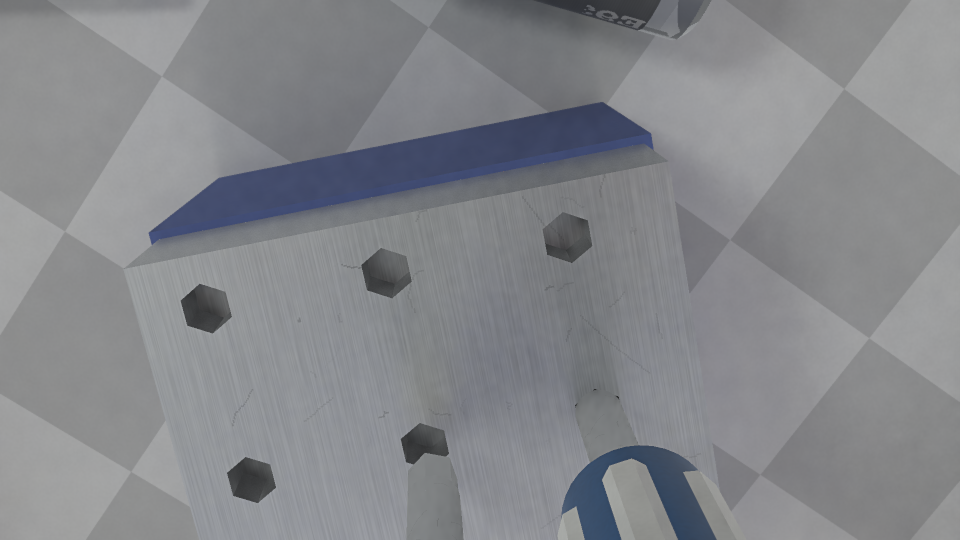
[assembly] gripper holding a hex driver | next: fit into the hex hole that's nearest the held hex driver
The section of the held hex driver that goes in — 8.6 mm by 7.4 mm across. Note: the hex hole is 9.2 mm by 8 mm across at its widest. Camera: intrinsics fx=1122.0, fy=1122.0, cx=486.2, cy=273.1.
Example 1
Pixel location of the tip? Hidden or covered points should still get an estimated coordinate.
(432, 473)
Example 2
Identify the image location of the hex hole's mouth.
(424, 446)
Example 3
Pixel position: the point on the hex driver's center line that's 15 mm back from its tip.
(434, 513)
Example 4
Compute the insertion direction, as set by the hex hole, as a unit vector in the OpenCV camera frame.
[-0.04, -0.24, 0.97]
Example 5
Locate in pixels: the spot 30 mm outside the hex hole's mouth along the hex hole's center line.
(421, 521)
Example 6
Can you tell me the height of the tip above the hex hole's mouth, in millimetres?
11.8
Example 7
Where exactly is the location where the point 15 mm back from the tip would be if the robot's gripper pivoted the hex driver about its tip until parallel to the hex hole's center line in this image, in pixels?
(431, 512)
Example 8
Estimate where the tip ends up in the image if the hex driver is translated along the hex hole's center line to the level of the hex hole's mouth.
(433, 447)
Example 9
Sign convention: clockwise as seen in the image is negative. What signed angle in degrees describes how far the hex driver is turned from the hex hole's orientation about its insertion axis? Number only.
6.5
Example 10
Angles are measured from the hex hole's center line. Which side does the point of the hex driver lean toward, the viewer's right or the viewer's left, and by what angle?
The viewer's left, 1.6°
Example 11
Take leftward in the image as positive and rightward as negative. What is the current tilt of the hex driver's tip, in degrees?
1.6°
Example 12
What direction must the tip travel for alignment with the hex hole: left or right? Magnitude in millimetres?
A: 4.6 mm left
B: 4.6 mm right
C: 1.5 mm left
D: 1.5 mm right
C
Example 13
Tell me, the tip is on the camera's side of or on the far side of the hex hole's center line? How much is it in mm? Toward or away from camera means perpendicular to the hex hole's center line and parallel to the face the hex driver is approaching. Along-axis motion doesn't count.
0.1 mm to the far side
